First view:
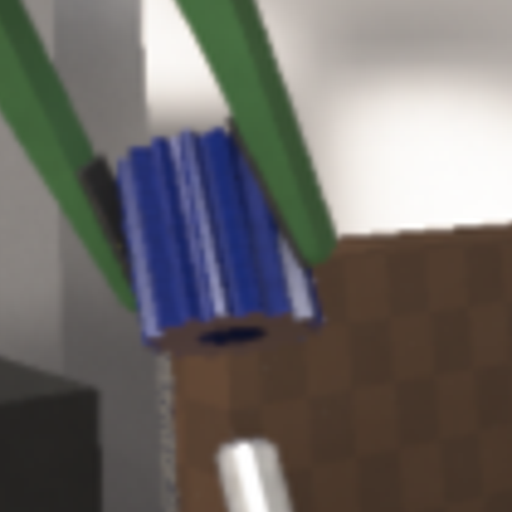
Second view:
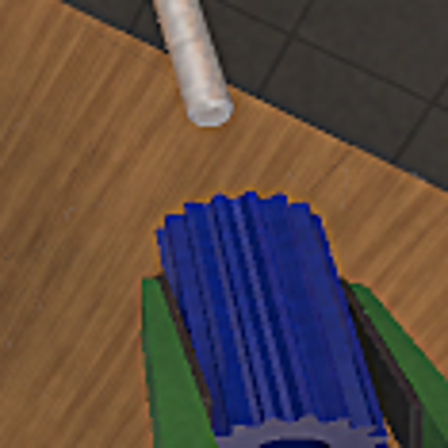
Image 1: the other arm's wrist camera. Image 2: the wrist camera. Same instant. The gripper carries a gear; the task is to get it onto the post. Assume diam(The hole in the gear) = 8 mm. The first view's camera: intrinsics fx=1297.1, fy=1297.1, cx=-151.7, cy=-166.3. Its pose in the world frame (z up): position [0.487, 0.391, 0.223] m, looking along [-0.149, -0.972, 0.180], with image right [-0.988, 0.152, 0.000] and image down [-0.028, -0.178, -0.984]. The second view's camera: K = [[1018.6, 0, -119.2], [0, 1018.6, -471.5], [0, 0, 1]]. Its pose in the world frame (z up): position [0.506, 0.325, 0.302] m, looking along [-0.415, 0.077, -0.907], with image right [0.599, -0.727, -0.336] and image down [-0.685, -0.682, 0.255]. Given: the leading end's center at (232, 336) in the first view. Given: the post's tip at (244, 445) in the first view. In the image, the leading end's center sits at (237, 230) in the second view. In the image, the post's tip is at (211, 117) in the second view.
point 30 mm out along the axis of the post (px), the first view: (179, 180)
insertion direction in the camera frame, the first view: [0.08, 0.79, -0.61]
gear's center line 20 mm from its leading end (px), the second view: (288, 436)
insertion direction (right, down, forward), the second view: [-0.04, -0.54, 0.84]
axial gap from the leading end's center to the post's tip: 0.0121 m
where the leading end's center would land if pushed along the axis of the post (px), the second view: (207, 131)
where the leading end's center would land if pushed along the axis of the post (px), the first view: (260, 449)
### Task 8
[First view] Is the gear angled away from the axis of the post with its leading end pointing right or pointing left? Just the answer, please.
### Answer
left
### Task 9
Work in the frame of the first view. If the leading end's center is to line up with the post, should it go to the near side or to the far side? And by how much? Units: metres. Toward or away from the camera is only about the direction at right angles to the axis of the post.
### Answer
near side, 0.0031 m
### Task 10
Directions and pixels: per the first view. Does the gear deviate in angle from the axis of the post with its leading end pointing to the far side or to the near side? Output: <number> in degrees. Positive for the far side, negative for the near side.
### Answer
+2
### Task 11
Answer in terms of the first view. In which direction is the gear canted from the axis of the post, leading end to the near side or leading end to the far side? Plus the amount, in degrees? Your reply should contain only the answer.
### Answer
far side, 2°
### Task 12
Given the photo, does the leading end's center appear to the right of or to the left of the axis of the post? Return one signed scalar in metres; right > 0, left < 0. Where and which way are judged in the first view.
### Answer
+0.0016
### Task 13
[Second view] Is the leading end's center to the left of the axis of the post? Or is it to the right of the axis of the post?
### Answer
left
